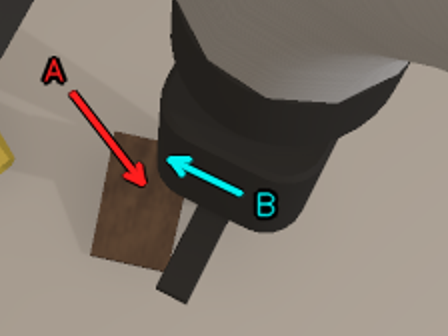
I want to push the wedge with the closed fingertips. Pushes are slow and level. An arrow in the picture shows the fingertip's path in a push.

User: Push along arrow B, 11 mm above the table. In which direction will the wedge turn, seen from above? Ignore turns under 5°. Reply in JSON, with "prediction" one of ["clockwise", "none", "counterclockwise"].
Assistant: {"prediction": "counterclockwise"}
